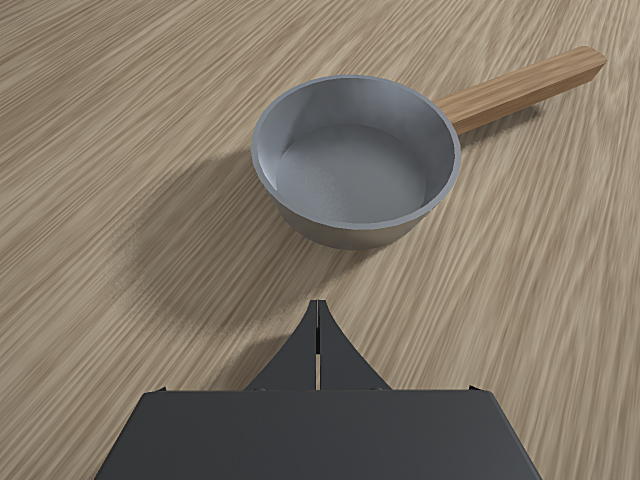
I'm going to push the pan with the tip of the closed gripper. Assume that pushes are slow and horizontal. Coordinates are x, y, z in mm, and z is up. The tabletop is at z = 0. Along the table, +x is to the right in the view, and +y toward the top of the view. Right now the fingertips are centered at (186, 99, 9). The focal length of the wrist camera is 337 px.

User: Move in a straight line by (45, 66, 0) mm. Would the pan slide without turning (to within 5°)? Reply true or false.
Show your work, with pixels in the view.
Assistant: The push goes from (317, 311) to (392, 205).
In the view, it goes mostly up.
The center of mass is at (372, 158). Projected to the push's height, it's at (371, 163).
The push's line passes right of the center of mass.
Pushing up, right of the center of mass, turns it counterclockwise.
Answer: false

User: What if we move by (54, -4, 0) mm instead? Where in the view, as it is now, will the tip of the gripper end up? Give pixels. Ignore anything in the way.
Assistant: (425, 318)

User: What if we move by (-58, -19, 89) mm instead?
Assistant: (87, 279)
